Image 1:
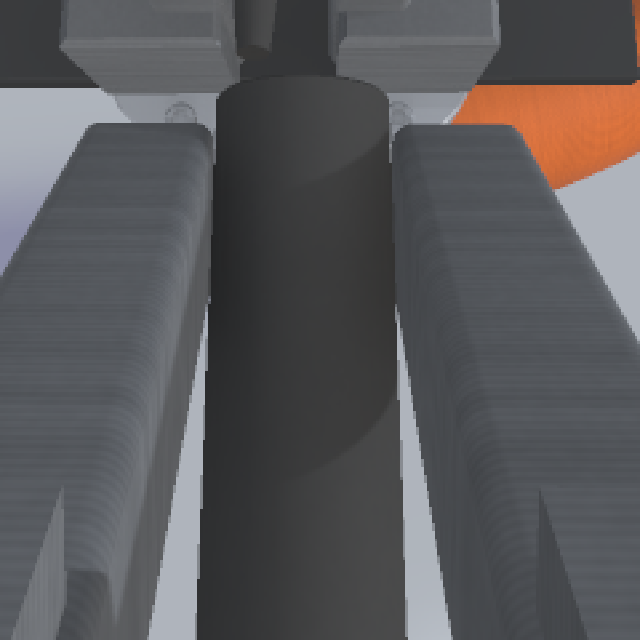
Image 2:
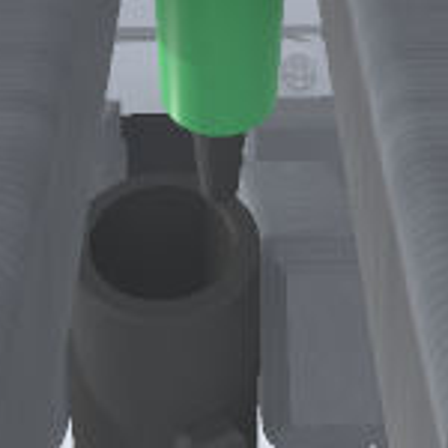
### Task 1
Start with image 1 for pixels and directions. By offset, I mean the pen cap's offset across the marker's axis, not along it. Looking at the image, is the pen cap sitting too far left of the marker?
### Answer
No

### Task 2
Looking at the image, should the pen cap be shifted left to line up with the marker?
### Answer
Yes

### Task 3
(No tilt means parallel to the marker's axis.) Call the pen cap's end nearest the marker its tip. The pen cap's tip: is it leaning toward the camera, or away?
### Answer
toward

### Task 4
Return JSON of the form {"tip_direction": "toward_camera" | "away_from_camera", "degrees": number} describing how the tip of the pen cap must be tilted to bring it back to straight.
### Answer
{"tip_direction": "away_from_camera", "degrees": 7}

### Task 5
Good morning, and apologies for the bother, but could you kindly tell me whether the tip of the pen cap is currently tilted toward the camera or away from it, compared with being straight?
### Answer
Toward

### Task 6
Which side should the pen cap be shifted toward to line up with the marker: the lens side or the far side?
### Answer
the lens side

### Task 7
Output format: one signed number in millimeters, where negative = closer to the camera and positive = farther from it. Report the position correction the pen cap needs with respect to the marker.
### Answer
-1
